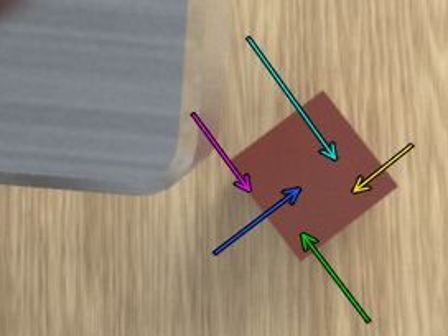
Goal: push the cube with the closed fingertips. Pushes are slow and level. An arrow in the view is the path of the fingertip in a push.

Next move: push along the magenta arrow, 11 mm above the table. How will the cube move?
It slides, and turns counterclockwise by about 25° (seen from above).

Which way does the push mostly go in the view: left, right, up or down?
down
